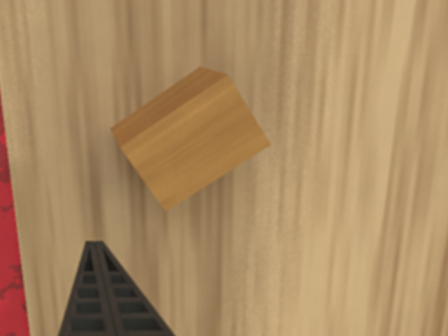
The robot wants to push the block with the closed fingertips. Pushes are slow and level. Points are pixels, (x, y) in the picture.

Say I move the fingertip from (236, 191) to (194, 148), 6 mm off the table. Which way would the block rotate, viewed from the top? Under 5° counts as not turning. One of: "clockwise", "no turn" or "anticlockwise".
no turn
